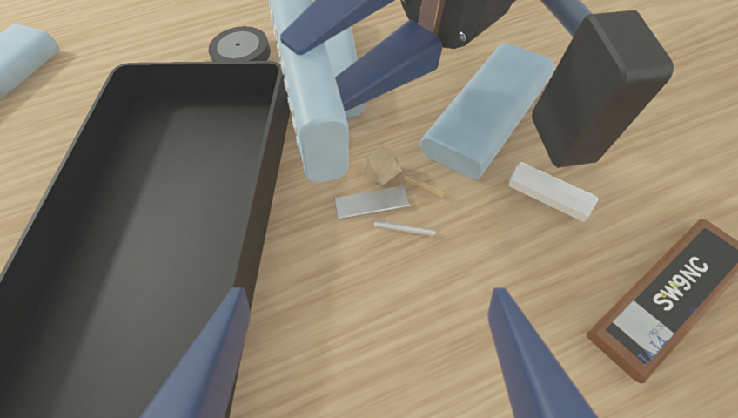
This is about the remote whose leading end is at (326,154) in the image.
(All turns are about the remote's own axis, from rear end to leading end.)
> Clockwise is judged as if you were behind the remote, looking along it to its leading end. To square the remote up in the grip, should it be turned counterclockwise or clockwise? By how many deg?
0 degrees
